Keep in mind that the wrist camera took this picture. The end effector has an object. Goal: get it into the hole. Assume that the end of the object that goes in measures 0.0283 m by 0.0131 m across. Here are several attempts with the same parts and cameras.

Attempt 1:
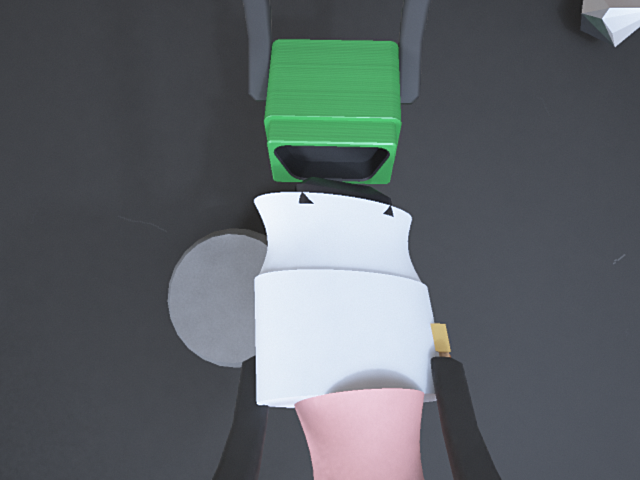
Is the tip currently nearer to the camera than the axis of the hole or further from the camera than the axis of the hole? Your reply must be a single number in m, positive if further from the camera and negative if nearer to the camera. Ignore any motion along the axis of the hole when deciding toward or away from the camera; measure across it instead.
-0.002
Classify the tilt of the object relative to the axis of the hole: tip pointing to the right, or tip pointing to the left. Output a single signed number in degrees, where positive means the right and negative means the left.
-7
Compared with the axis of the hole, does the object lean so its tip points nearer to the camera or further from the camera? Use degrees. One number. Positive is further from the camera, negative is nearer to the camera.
0
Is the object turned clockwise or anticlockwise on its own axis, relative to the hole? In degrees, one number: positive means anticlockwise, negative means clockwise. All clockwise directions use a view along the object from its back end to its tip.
-25
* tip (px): (335, 190)

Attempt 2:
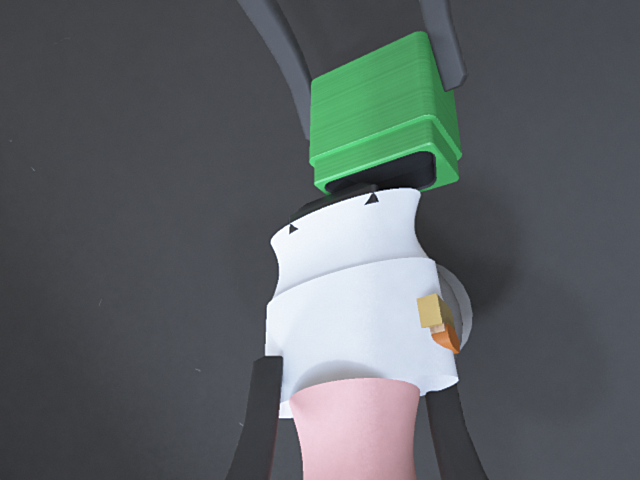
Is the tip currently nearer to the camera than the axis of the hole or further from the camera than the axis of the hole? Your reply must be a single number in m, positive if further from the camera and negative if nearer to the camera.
+0.006
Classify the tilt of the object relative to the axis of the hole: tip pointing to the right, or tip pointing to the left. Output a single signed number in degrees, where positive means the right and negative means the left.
-3
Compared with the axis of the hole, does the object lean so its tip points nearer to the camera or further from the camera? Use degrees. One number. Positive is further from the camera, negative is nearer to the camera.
+7
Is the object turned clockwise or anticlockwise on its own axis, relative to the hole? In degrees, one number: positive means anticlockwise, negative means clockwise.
-3
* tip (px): (340, 201)

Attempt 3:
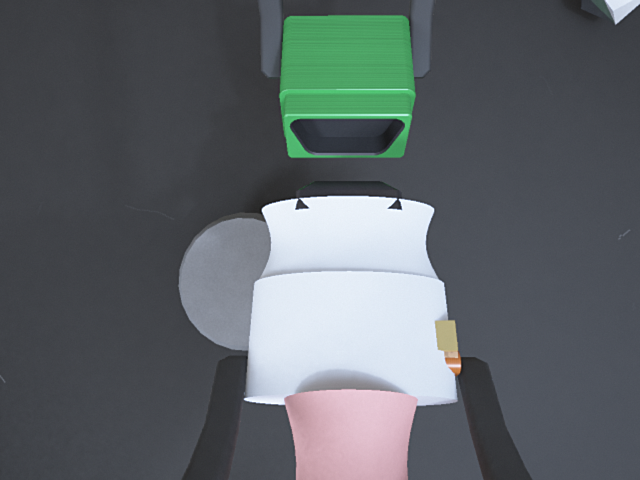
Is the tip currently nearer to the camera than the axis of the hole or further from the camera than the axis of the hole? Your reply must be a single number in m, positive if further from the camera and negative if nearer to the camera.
0.000
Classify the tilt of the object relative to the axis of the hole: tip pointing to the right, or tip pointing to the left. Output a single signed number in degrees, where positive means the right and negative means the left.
0
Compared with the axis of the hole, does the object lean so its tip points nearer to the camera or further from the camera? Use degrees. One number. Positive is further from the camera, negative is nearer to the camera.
0
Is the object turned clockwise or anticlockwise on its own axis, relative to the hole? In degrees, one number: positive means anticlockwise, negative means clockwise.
0
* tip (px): (347, 189)

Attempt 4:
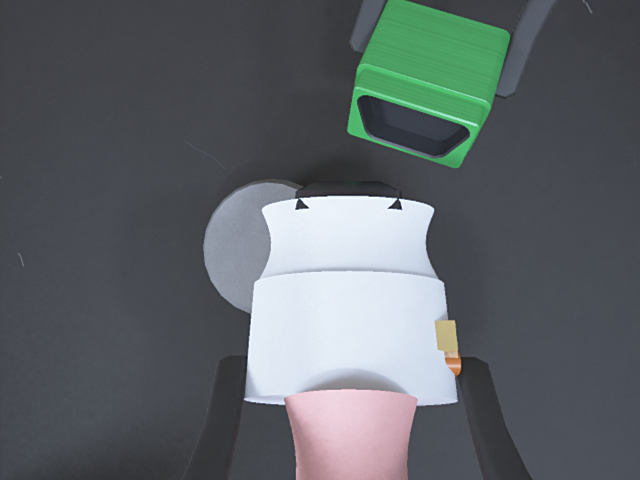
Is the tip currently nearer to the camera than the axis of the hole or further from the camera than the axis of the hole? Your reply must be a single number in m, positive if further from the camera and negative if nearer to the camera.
+0.005
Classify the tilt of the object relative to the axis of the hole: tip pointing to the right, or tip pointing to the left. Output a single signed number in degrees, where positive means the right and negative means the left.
-19
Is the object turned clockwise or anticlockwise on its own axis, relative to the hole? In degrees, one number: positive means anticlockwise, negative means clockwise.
+4
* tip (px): (347, 189)
